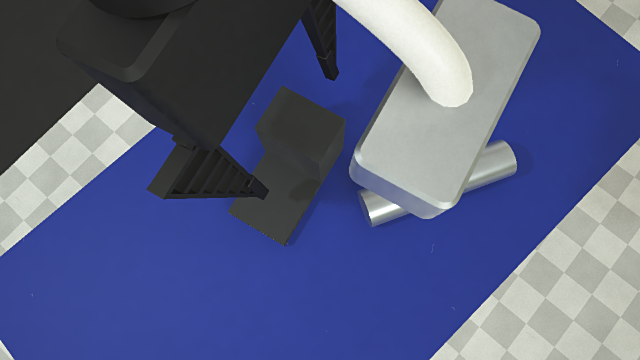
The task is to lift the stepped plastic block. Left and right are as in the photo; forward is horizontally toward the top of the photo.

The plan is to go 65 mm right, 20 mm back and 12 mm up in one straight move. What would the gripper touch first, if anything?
Nothing
